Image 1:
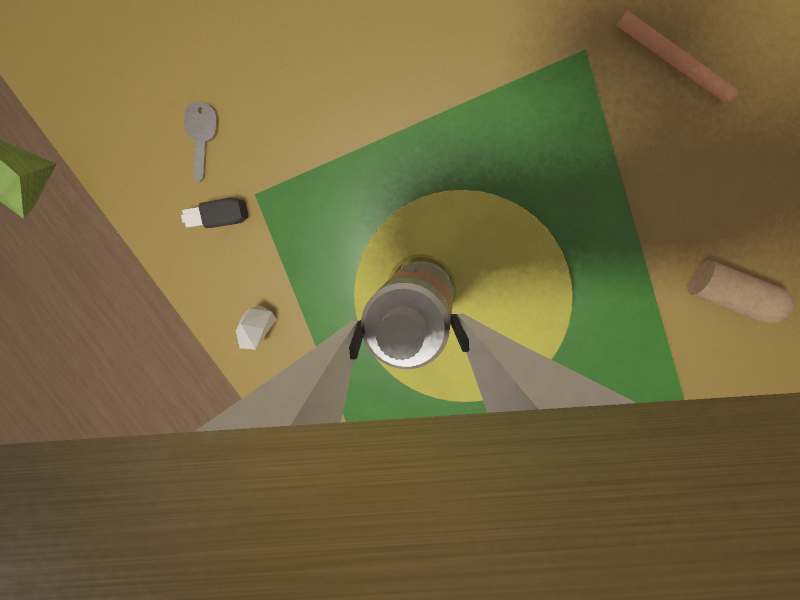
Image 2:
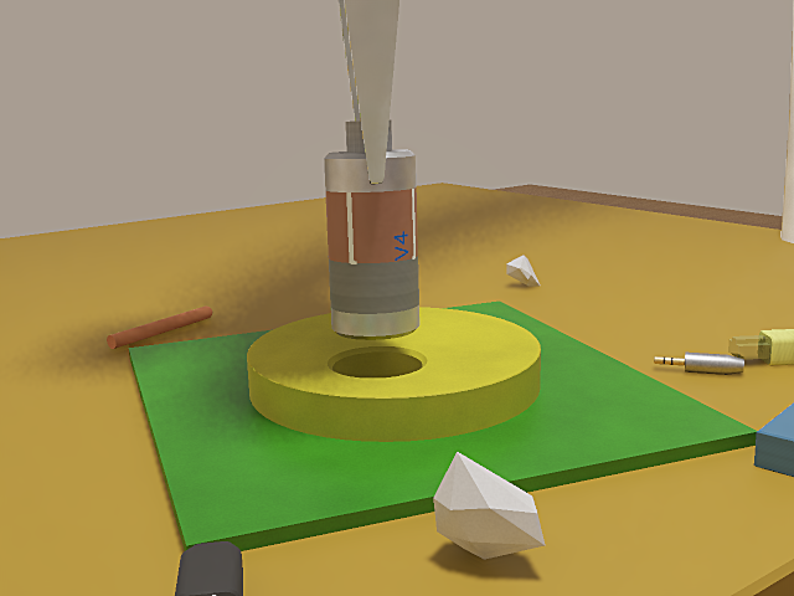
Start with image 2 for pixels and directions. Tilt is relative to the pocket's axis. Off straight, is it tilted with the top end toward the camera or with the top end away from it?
Top away
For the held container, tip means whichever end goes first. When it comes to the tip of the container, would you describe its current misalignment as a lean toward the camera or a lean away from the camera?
Toward
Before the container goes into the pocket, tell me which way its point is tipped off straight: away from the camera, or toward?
Toward
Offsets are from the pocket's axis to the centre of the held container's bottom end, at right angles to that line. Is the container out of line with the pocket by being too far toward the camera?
No
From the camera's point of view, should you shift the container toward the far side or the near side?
The near side
